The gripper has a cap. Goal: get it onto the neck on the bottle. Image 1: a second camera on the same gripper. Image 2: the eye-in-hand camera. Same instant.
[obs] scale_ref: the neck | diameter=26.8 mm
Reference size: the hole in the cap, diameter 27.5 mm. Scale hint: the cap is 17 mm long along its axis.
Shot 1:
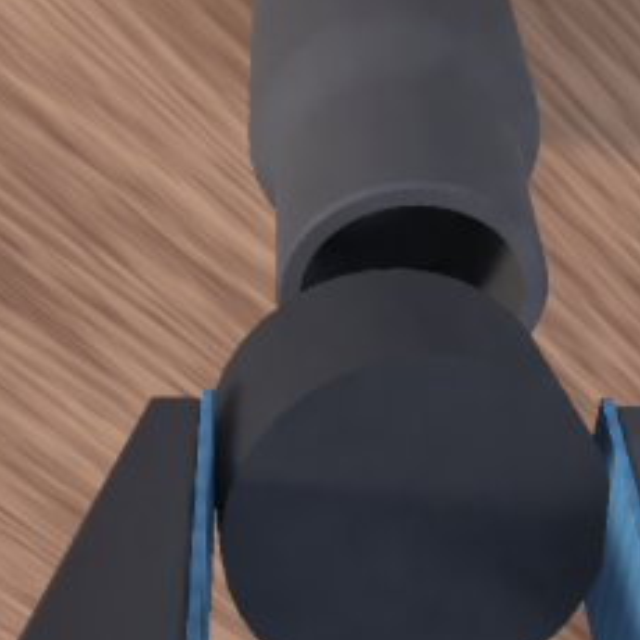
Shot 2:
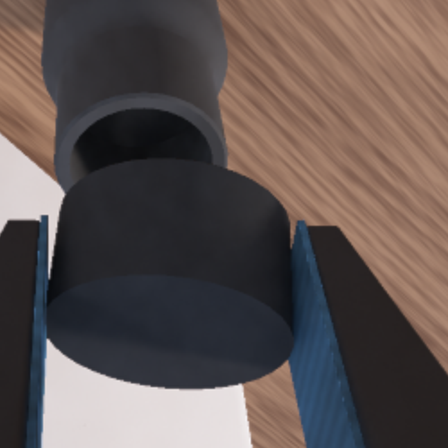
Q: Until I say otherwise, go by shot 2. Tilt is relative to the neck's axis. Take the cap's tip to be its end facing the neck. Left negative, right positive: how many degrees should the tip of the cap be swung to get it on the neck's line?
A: -8°
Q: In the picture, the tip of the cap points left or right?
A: right
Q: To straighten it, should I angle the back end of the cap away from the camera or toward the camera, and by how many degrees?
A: Toward the camera, 14 degrees
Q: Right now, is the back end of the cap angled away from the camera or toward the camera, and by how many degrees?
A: Away from the camera, 14 degrees
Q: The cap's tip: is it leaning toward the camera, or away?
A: toward
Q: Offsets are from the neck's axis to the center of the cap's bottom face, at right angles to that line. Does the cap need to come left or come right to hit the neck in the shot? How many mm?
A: Left, 4.0 mm
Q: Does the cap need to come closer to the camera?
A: No.
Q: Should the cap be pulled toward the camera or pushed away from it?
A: pushed
